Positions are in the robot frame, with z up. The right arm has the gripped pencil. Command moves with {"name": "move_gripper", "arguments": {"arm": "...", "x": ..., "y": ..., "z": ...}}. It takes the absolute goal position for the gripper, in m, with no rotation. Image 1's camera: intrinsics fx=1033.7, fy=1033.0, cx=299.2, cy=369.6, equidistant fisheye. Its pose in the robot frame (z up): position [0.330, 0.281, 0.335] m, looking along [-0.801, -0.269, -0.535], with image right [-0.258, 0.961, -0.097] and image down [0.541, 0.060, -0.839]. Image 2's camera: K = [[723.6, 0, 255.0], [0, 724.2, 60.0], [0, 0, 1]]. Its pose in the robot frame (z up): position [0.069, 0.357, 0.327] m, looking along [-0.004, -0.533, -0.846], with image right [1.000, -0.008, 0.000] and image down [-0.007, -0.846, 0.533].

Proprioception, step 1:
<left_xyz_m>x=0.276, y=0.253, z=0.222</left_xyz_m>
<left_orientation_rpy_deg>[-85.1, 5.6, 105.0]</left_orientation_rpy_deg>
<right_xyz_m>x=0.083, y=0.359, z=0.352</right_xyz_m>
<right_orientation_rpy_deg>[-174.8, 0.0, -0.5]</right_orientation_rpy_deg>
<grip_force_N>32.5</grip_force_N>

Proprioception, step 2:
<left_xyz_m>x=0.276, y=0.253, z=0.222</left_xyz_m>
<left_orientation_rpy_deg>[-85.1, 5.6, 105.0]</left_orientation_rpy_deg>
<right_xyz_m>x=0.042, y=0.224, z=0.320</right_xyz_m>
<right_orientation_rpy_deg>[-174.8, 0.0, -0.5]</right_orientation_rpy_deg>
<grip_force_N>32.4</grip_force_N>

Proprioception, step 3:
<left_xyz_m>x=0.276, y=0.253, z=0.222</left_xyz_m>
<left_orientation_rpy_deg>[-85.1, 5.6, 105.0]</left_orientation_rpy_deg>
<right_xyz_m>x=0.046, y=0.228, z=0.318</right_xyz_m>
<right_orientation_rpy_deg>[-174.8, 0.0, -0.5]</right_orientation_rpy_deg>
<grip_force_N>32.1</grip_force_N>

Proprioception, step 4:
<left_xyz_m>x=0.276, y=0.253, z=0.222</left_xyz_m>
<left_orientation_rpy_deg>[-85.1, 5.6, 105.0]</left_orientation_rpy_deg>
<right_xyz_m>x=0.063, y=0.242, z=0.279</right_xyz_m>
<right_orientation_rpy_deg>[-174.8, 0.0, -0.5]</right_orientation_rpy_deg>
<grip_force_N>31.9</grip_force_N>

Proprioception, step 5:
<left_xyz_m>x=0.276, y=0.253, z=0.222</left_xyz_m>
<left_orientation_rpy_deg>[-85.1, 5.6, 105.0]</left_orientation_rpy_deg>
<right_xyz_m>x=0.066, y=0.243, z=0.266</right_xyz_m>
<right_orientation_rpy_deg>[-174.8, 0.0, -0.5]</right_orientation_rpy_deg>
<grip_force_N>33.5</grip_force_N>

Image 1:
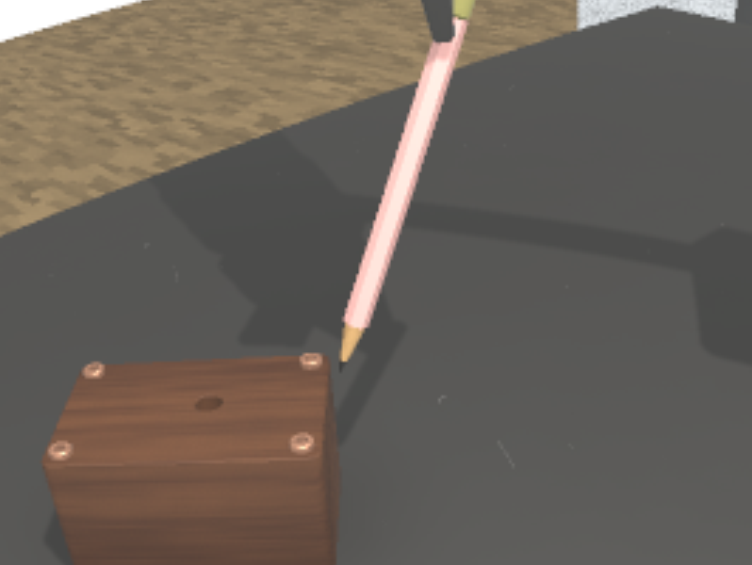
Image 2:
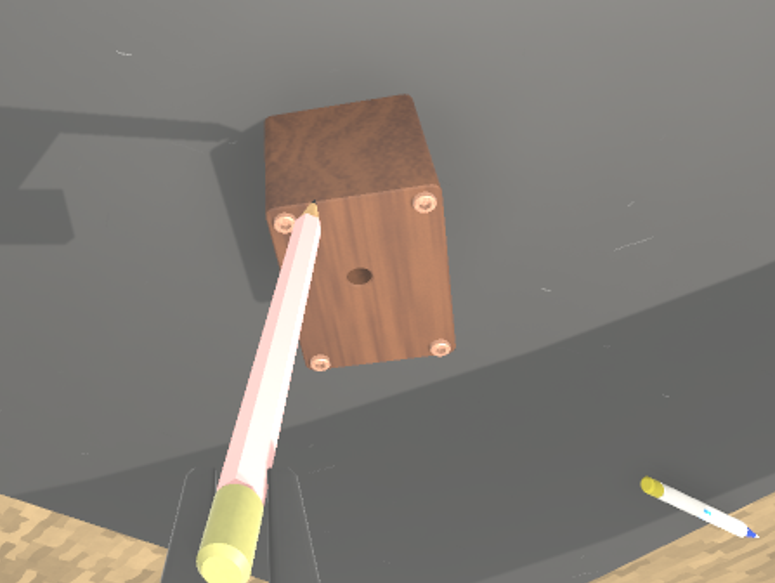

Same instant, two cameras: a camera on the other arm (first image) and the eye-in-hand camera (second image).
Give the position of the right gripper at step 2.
x=0.042, y=0.224, z=0.320

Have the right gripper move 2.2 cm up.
{"name": "move_gripper", "arguments": {"arm": "right", "x": 0.066, "y": 0.243, "z": 0.288}}
